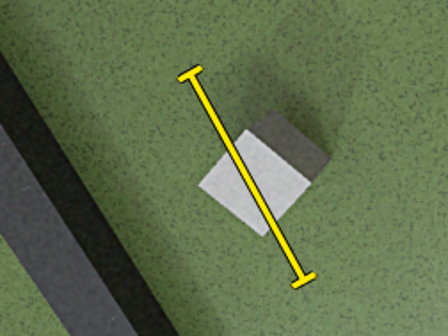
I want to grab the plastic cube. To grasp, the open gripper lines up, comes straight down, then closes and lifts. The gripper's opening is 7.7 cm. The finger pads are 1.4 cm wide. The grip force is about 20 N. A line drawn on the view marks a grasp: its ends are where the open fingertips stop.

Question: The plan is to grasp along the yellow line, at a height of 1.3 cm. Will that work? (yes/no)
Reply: yes
